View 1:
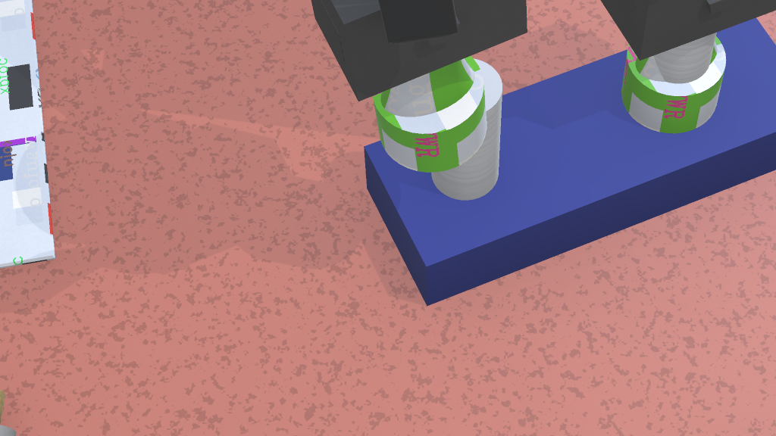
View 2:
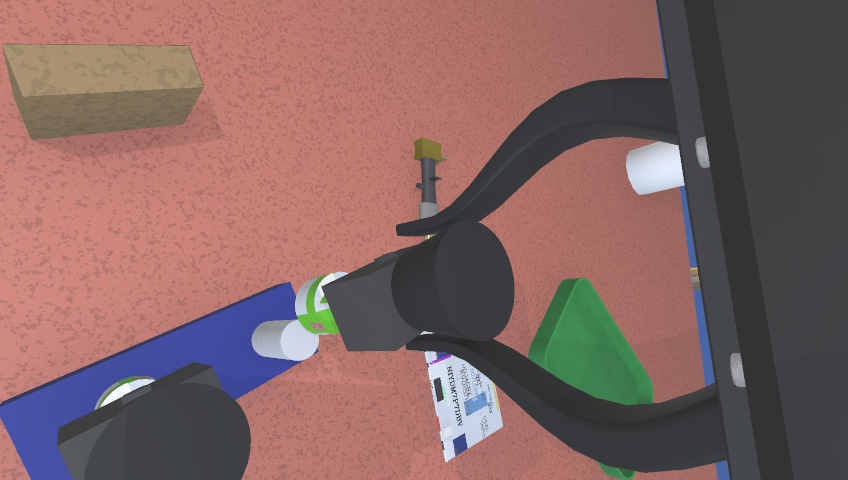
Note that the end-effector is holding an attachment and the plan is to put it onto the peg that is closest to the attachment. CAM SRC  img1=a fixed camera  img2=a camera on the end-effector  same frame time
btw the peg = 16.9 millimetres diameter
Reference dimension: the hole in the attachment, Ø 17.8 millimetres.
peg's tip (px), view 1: (466, 86)
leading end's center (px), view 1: (432, 127)
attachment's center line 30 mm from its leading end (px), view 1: (423, 49)
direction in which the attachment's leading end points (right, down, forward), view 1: [0.09, 0.50, 0.86]
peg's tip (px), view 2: (300, 339)
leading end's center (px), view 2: (321, 305)
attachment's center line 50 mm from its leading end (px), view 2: (394, 293)
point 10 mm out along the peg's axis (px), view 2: (310, 340)
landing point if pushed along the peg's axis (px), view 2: (318, 305)
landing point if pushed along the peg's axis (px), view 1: (432, 135)
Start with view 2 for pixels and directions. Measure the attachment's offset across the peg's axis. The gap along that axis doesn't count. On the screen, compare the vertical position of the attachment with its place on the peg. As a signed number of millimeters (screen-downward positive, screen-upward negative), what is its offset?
-14.0 mm
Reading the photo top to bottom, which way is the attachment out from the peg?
Toward the top
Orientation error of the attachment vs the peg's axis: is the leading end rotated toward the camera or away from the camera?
toward
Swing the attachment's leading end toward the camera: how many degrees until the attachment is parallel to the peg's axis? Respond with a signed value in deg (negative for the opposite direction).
-4
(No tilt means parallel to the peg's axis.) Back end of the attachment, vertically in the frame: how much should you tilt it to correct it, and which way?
2°, down
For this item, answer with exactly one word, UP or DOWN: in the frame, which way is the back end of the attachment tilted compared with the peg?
UP
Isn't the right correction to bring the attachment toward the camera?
Yes
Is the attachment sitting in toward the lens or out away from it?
out
